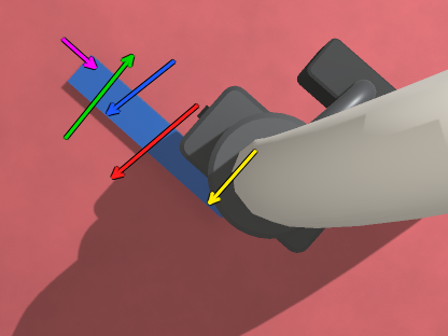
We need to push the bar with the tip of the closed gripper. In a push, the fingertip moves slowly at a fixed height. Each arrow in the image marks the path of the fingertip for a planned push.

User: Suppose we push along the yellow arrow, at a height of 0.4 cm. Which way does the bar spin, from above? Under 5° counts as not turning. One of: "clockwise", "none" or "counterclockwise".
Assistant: clockwise
